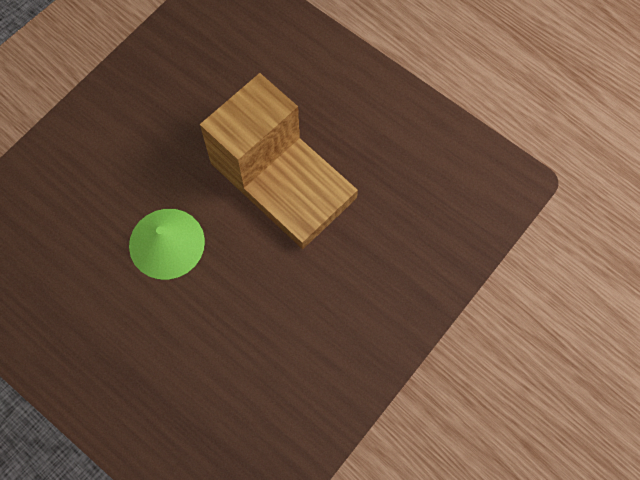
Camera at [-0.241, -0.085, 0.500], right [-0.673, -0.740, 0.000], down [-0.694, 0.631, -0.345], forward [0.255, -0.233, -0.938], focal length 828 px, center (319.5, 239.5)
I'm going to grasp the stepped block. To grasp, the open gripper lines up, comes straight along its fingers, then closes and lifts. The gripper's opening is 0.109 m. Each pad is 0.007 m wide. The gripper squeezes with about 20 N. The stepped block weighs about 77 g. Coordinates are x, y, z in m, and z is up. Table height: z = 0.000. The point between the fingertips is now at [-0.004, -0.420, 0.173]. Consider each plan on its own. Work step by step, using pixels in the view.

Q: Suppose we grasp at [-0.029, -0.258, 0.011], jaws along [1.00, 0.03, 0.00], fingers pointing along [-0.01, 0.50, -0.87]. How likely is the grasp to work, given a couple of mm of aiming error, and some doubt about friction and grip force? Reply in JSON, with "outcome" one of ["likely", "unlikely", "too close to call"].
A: Open fingertips: [241, 59] and [353, 163]
Their height above the table: 0.011 m
Way in: clear.
Between the pads: nothing. They close 0.013 m to the side of it.
Answer: {"outcome": "unlikely"}

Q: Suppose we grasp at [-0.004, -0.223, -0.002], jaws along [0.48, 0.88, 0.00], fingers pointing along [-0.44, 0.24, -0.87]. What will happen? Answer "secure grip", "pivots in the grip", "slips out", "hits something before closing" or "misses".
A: Open fingertips: [155, 141] and [311, 107]
Their height above the table: -0.002 m
Way in: a finger hits the table at [314, 101].
Answer: hits something before closing
